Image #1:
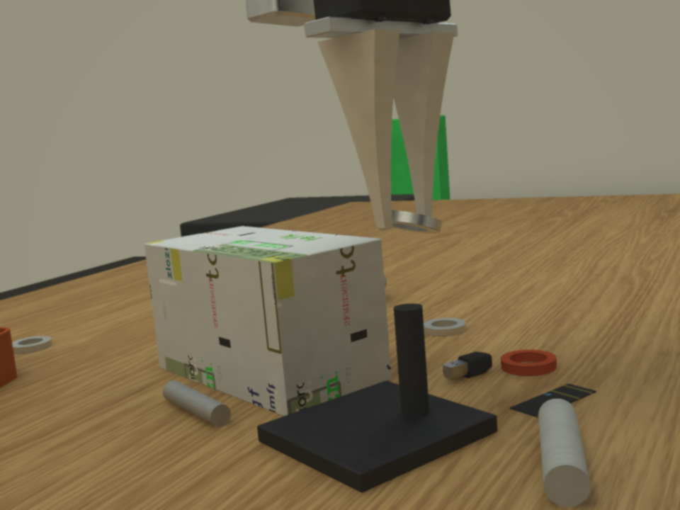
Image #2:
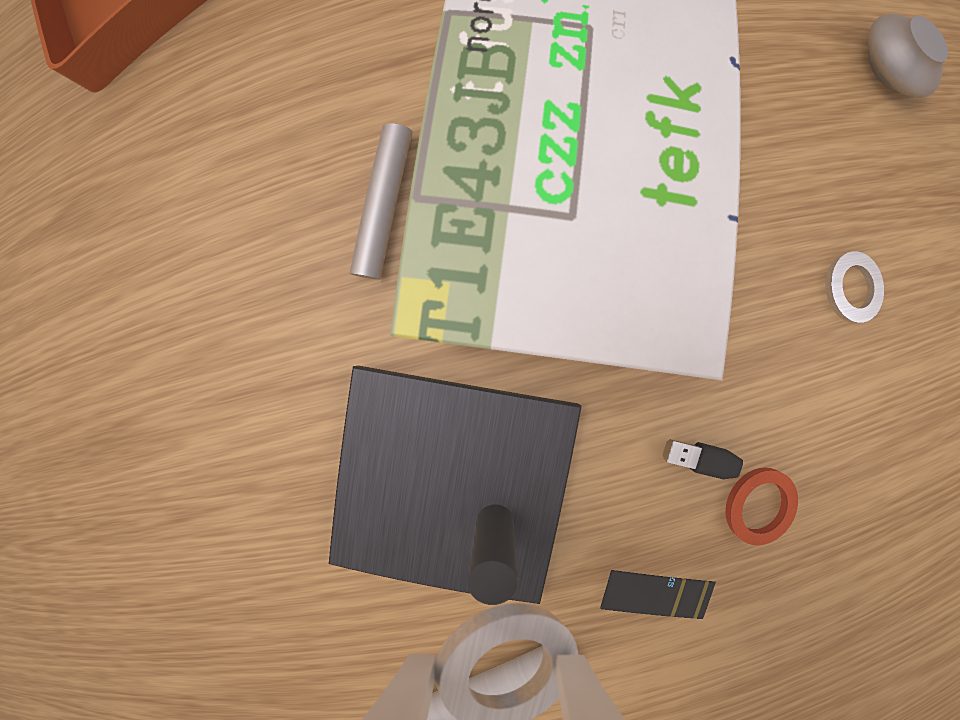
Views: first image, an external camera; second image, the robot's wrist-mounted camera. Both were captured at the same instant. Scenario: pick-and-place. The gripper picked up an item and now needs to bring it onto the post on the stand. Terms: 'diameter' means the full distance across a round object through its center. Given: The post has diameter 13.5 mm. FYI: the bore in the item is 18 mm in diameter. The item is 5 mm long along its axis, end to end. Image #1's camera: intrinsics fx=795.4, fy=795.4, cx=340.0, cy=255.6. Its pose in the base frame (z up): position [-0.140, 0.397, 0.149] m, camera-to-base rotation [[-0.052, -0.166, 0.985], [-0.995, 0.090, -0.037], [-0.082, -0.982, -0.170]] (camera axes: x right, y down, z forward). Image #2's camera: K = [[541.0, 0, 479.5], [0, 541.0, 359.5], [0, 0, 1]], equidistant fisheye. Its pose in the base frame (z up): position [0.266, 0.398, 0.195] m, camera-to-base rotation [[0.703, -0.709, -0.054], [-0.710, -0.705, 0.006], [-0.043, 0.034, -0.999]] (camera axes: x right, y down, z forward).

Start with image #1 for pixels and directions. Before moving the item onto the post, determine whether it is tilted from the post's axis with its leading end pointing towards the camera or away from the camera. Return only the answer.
towards
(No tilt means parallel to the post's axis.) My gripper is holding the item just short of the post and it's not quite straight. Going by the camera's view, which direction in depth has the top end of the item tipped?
Away from the camera
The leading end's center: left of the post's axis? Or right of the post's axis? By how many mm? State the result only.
right, 2.9 mm
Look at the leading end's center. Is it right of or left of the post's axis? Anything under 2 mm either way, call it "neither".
right
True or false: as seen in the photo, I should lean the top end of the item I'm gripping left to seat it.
True
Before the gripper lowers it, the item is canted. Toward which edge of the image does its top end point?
Right
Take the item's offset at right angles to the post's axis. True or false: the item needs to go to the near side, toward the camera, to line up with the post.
True
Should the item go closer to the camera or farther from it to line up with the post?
Closer
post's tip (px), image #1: (407, 306)
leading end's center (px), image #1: (408, 227)
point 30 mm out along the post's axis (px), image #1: (403, 243)
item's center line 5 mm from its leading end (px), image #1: (410, 216)
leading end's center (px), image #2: (503, 662)
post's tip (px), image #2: (492, 583)
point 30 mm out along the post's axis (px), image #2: (489, 640)
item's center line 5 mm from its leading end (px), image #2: (511, 675)
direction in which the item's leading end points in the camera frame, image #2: [-0.30, -0.07, 0.95]
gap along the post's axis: 36.9 mm
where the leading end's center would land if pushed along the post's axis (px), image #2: (503, 587)
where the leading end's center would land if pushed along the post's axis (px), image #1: (414, 305)
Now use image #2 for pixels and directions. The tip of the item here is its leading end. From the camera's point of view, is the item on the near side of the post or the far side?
The far side.
